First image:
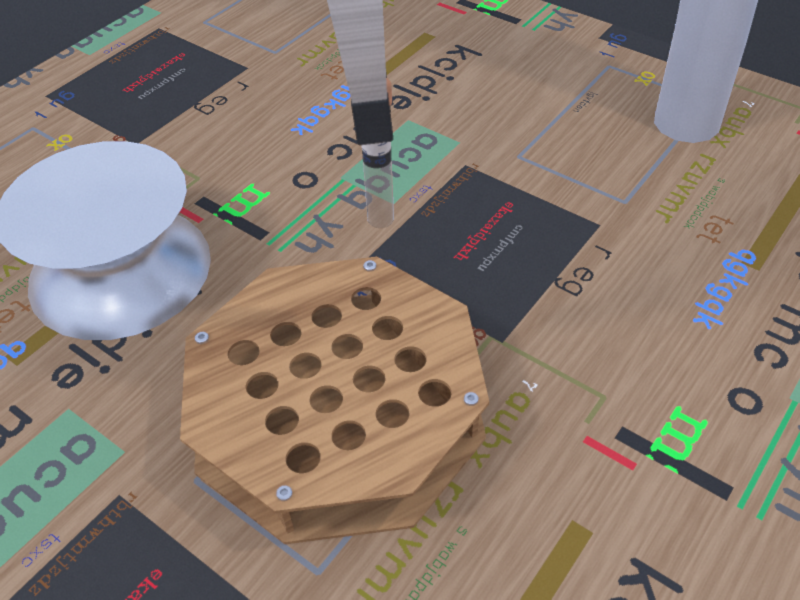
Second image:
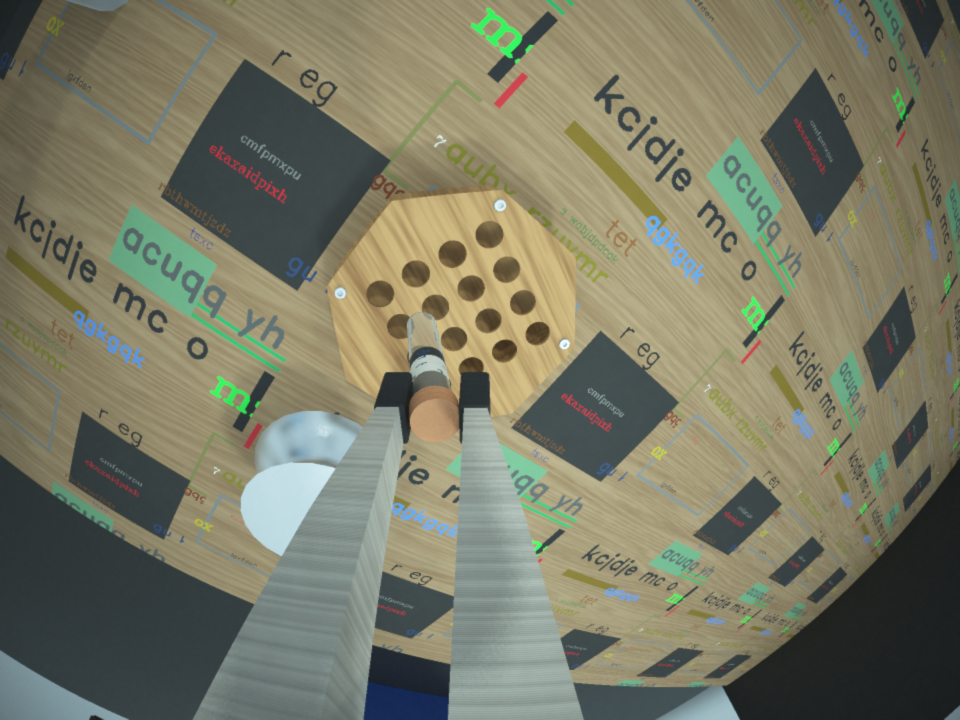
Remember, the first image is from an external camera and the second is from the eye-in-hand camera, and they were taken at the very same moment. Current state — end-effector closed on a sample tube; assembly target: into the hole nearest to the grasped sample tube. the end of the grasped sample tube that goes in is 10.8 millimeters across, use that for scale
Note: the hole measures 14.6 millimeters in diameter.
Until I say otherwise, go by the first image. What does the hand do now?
It's lined up and straight, so slide it straight in.
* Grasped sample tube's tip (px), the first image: (380, 219)
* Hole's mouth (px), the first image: (387, 327)
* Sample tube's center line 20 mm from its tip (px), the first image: (378, 182)
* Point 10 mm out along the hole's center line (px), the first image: (386, 314)
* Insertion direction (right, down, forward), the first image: [0.03, 0.66, 0.75]
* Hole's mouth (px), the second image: (415, 274)
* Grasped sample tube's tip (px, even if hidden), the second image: (421, 324)
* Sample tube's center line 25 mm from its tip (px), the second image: (425, 353)
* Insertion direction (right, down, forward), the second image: [-0.17, -0.43, 0.88]
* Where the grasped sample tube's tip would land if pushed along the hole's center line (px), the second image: (414, 274)
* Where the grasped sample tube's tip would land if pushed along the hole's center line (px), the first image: (387, 326)
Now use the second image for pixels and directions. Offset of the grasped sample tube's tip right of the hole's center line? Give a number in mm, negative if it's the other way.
-0.8
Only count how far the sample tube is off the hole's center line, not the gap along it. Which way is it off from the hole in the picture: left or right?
Left
